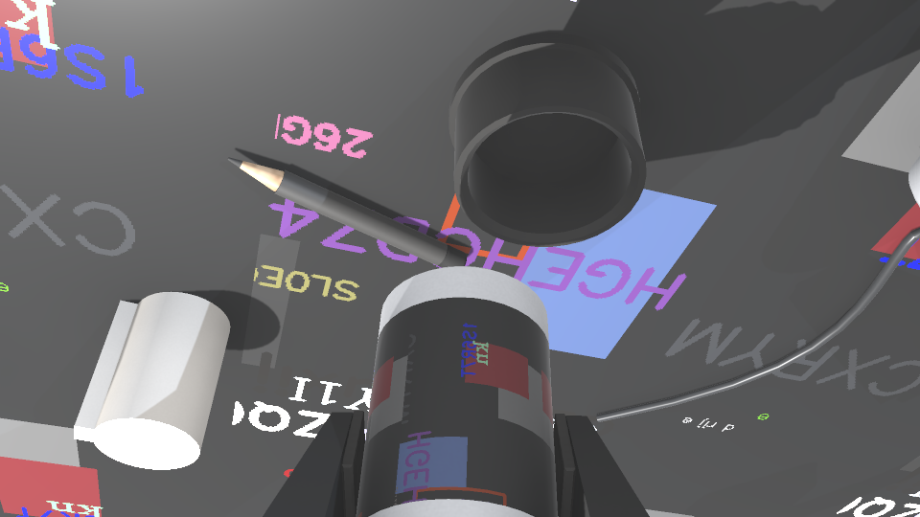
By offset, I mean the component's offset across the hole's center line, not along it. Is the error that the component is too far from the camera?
Yes
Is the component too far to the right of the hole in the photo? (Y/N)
N
